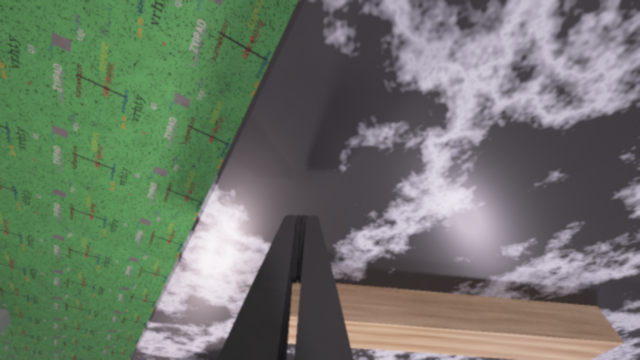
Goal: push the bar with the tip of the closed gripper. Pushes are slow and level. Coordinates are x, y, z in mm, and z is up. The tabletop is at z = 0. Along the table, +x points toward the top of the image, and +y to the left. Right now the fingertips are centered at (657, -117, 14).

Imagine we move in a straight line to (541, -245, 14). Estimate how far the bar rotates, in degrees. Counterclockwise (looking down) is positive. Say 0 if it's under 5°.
-7

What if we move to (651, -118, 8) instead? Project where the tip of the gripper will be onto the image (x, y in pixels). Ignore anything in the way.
(304, 217)

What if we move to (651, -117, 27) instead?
(300, 249)
